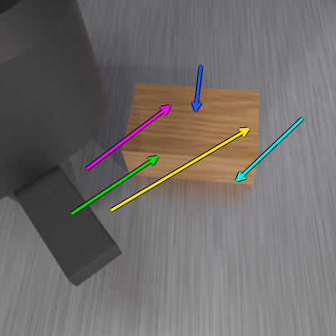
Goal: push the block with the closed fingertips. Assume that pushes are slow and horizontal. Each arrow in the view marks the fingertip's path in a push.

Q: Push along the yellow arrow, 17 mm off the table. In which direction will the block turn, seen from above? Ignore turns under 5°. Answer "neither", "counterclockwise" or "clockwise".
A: counterclockwise
